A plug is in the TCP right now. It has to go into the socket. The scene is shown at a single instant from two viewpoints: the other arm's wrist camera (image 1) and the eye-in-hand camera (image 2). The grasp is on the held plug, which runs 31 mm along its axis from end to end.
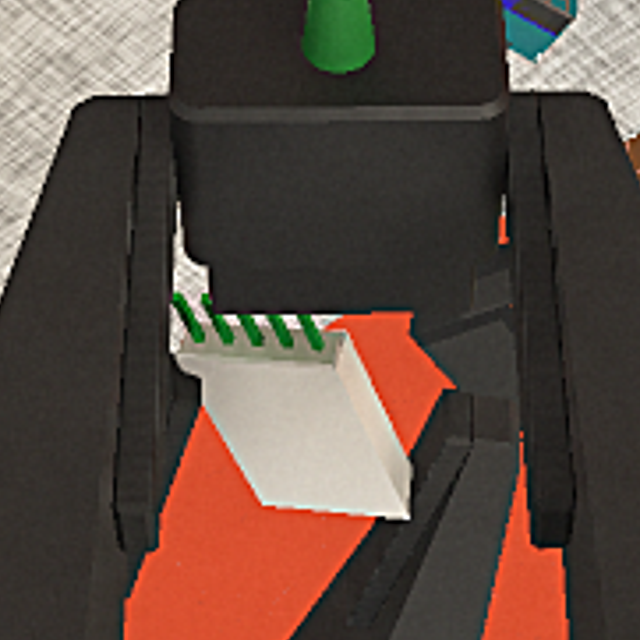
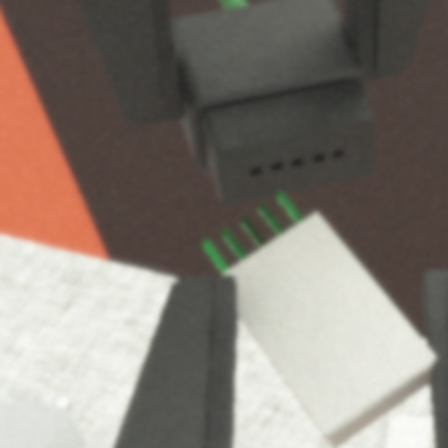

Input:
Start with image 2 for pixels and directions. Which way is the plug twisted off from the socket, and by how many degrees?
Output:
Counterclockwise, 15°
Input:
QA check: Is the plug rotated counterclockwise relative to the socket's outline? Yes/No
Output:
Yes
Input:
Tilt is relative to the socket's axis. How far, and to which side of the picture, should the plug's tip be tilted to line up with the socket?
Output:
15° to the right
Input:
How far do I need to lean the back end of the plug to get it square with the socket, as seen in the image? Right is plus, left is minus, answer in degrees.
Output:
-15°
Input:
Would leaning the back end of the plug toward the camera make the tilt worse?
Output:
No
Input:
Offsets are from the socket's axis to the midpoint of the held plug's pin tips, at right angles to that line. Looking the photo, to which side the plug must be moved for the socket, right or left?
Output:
Right
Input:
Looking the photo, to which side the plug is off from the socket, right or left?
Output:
Left
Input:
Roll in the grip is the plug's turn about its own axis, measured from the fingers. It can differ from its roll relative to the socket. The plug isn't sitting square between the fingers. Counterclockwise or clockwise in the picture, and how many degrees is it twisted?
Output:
Counterclockwise, 15°
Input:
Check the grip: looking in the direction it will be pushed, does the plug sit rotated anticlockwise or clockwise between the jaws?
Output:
It sits rotated anticlockwise between the jaws.
